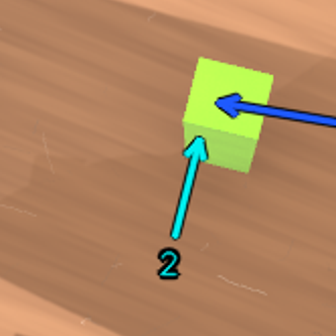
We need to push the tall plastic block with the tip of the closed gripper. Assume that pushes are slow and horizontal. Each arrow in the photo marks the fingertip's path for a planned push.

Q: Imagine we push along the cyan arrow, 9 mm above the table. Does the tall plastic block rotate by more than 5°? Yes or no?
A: Yes
